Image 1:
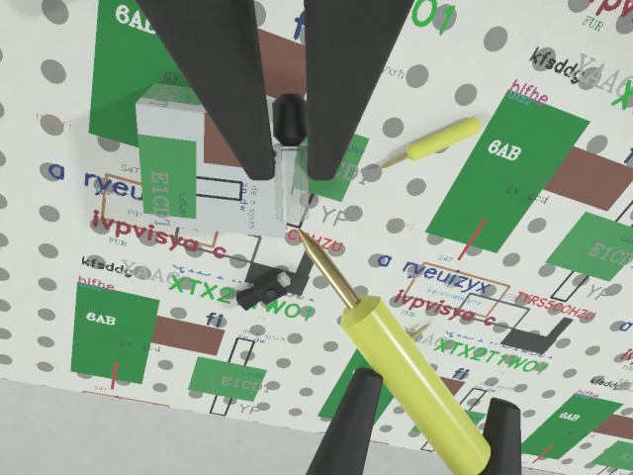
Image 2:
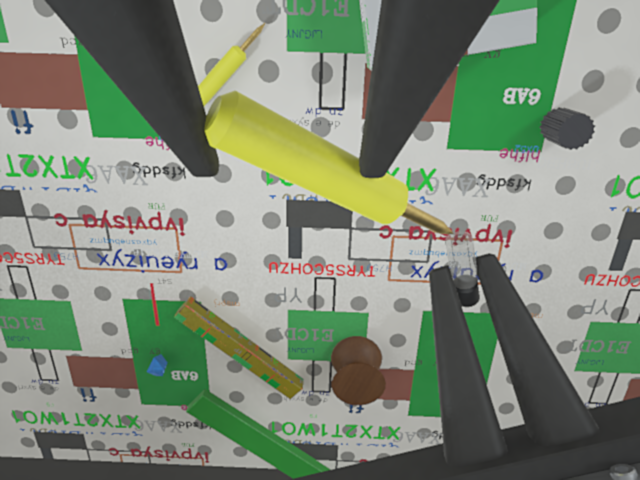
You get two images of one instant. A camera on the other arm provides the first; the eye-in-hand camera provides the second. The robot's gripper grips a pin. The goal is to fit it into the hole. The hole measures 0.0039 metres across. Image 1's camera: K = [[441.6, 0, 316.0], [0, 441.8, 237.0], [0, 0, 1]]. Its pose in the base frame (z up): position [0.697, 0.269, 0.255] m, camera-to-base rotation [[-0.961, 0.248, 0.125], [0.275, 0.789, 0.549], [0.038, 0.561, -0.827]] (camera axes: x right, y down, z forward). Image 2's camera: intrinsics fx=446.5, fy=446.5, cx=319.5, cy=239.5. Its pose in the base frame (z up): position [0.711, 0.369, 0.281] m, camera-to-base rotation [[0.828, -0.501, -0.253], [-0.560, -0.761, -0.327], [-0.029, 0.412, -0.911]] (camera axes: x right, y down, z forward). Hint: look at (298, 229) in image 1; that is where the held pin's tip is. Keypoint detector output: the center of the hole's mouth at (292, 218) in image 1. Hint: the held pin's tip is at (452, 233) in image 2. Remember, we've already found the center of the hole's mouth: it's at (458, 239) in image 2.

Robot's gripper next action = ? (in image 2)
Tilt the pin's tail end 33° to the right and 20° away from the viewer, pivoting on its leading end. Move the pin 1.3 mm to the right. Then push it straight in.
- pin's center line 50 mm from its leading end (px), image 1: (437, 414)
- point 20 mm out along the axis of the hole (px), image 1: (293, 307)
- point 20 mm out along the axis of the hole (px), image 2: (449, 173)
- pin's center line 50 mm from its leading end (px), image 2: (283, 148)
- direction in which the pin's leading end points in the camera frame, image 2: [0.79, 0.31, 0.54]
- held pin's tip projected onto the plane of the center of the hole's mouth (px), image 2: (453, 240)
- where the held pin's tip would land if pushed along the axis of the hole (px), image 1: (298, 218)
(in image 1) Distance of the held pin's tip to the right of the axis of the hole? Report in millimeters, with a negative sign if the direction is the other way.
1.2
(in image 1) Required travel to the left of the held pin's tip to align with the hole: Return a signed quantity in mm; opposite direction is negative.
1.2
